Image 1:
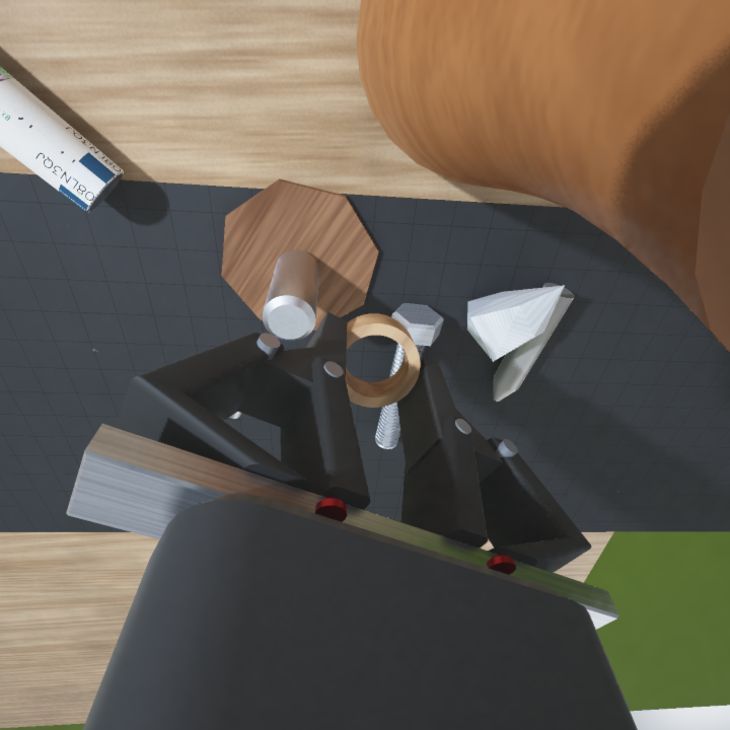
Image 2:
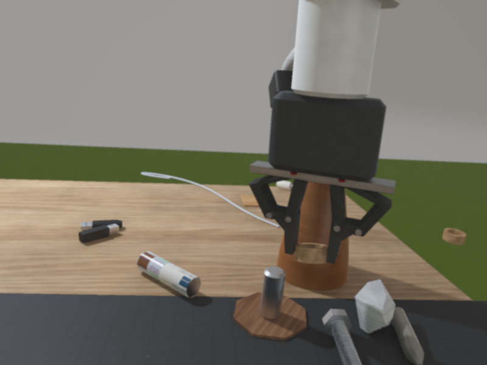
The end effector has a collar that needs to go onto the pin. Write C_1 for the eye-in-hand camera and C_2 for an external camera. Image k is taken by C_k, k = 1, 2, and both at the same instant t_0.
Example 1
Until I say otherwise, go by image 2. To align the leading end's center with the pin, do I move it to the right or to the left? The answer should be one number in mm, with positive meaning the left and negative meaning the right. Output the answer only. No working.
26.6
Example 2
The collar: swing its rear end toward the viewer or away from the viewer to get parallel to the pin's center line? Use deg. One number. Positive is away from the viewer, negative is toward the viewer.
-15
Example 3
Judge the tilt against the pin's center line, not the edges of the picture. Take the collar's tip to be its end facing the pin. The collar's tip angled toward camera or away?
toward
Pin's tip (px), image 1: x=288, y=322
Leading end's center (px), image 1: x=373, y=353
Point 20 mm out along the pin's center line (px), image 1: x=281, y=359
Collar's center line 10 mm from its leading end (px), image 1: x=375, y=365
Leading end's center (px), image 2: x=311, y=260
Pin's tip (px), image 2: x=275, y=270
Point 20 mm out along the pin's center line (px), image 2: x=277, y=246
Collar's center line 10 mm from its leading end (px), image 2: x=311, y=247
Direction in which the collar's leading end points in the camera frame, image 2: [-0.03, 1.00, 0.01]
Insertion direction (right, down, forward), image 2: [-0.09, 0.96, 0.28]
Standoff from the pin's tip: 11.1 mm
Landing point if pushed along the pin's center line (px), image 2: x=309, y=273
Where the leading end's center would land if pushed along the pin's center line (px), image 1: x=371, y=334
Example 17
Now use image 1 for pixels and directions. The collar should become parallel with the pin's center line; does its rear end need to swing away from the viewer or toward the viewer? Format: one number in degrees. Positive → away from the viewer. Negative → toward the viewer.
16
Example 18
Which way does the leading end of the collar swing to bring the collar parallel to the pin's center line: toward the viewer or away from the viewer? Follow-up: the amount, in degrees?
Toward, 16°
